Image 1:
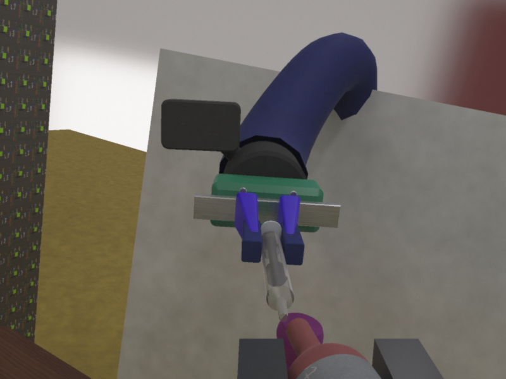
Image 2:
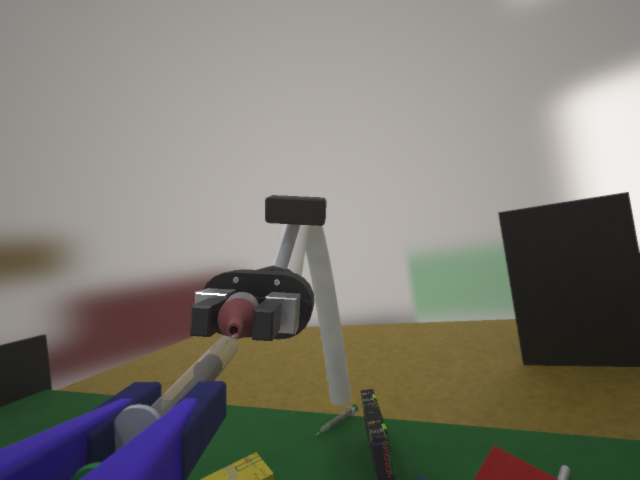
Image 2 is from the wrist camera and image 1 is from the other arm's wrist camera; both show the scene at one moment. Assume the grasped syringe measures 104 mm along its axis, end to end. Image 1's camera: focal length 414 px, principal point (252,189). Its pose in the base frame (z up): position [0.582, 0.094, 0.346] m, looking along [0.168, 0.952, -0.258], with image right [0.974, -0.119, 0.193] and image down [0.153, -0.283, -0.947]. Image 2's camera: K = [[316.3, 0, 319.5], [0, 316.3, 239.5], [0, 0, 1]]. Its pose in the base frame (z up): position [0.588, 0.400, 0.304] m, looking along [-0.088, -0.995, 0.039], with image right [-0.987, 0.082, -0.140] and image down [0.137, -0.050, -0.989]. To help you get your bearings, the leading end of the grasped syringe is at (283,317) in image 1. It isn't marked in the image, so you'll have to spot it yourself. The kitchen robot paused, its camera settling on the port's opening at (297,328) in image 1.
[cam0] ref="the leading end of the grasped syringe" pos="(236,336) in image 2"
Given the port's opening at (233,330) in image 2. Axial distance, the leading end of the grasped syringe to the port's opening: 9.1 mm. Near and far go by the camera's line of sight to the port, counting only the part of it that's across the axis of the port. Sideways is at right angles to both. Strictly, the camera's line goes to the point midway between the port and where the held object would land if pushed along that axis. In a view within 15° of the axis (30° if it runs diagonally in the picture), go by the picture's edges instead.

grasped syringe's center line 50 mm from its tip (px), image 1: (274,265)
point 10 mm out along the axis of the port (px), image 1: (289,313)
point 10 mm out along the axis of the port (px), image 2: (231,335)
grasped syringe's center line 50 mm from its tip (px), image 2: (198,380)
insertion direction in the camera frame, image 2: [-0.17, 0.02, 0.99]
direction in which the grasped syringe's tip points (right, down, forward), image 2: [0.03, -0.03, 1.00]
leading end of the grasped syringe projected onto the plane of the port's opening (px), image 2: (237,332)
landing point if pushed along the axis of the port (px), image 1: (290,332)
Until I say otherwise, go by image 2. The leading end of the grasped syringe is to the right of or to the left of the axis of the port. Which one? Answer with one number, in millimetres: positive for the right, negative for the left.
2
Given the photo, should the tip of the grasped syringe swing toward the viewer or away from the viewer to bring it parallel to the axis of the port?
away
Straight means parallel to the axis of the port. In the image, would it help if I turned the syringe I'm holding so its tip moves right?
No
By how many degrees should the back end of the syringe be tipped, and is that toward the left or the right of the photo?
10°, toward the right.
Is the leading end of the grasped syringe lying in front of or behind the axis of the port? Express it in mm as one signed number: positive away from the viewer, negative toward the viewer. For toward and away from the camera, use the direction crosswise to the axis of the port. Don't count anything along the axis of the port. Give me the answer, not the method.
0
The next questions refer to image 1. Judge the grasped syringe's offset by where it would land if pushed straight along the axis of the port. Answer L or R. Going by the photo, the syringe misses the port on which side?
L
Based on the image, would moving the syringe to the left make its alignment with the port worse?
Yes
